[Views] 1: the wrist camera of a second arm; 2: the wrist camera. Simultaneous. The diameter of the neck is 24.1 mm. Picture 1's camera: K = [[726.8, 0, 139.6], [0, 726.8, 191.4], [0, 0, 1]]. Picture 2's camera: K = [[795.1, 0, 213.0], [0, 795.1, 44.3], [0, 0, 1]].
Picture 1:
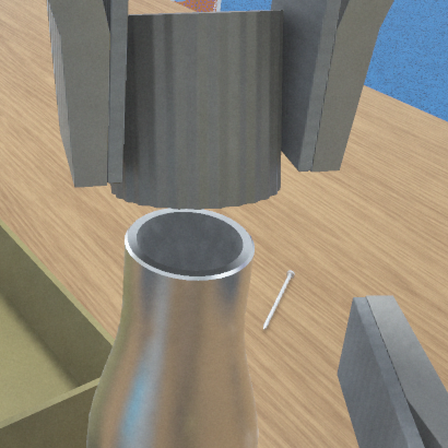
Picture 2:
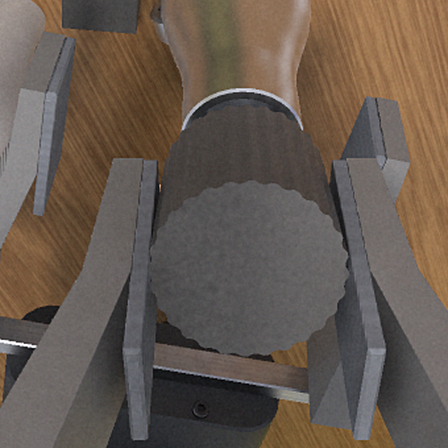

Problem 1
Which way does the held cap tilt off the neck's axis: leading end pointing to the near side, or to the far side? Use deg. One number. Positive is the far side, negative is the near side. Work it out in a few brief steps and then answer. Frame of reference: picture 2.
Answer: If it were straight, the held cap would be seen about 43° from end-on
It's seen about 27° from end-on
Its tail end leans 43 - 27 = 16° to the near side, so its leading end points to the far side
Answer: 16
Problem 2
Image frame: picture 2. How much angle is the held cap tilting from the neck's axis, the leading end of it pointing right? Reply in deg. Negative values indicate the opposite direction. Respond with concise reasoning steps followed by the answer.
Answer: Leading end at (243, 180)
20 mm back along its center line: (246, 236)
If it were straight, that would be at (247, 264)
The difference has a component of 0.0 px right
At about 6.19 px/mm, that's 0.0 / 6.19 = 0.0 mm
Its tail end leans asin(0.0 / 20) = 0° that way
Answer: 0
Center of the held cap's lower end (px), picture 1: (194, 187)
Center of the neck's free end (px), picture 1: (189, 239)
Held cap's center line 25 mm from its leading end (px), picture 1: (193, 43)
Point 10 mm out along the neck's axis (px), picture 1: (193, 192)
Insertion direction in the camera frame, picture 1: [-0.04, 0.87, 0.49]
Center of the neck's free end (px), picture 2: (242, 139)
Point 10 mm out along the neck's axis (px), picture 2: (243, 174)
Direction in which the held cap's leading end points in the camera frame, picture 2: [0.02, -0.29, 0.96]
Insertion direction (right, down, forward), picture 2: [0.00, -0.54, 0.84]
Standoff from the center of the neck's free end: 11.3 mm
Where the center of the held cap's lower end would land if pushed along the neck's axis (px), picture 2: (242, 140)
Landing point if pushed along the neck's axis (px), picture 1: (190, 240)
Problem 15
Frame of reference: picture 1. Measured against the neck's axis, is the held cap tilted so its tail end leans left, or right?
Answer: Left
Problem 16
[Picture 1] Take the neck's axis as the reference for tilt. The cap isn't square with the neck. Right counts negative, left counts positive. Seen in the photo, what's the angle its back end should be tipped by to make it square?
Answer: -6°
